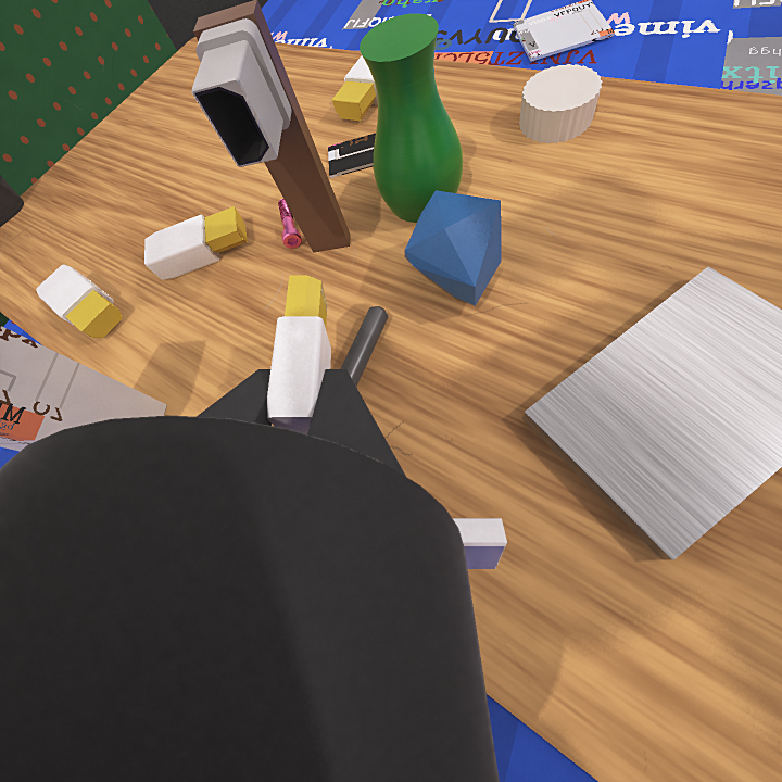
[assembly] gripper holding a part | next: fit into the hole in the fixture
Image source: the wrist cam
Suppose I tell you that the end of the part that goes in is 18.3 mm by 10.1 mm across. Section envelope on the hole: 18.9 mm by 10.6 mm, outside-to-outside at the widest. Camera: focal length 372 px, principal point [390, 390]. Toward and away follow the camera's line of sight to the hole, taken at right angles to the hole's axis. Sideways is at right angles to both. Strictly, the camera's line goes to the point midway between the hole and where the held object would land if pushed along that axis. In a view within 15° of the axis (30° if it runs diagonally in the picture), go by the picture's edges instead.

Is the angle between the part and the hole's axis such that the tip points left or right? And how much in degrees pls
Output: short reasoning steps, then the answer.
Tip at [310, 292]
30 mm back along its center line: [303, 369]
If it were straight, that would be at [303, 369]
The difference has a component of 0.0 px right
At about 3.21 px/mm, that's 0.0 / 3.21 = 0.0 mm
Its back end leans asin(0.0 / 30) = 0° that way
Answer: 0°

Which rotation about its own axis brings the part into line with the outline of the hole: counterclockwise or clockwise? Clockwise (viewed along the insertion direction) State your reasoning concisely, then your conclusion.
Across its tip, its midline runs from [295, 292] to [324, 292]
Matched to the hole, that would run from [296, 294] to [323, 290]
So it's rolled about 12° clockwise
Answer: Counterclockwise

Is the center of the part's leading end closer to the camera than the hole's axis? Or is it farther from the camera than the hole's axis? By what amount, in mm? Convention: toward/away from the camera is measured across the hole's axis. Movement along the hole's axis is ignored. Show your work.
Tip at [310, 292], hole at [237, 127]
Gap along the axis ≈ 27.4 mm
Pushed straight in, it lands at [315, 234]
Its miss has a component of 77.1 px farther from the camera
Scale that way ≈ 2.55 px/mm
Offset = 77.1 / 2.55 = 30.2 mm
Answer: 30.2 mm farther

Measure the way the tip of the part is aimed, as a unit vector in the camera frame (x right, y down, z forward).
[-0.01, -0.92, 0.40]

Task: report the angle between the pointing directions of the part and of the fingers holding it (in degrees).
25

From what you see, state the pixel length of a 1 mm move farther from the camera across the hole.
3.4

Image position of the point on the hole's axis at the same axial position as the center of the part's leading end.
[221, 196]
